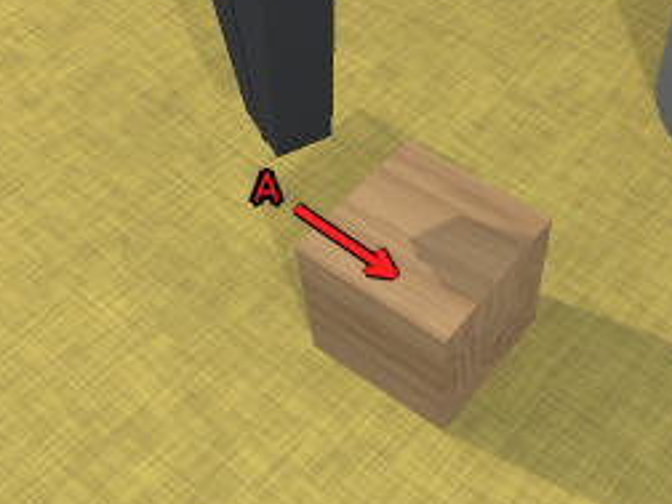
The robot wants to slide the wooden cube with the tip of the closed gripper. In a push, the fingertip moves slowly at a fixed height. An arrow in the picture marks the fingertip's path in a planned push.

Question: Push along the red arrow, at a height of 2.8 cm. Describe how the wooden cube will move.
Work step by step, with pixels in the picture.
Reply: The push goes from (298, 209) to (392, 273).
In the picture, it goes mostly right.
The center of mass is at (425, 286). Projected to the push's height, it's at (425, 272).
The push's line passes below the center of mass.
Pushing right, below the center of mass, turns it counterclockwise.
Answer: It slides, and turns counterclockwise by about 10° (seen from above).
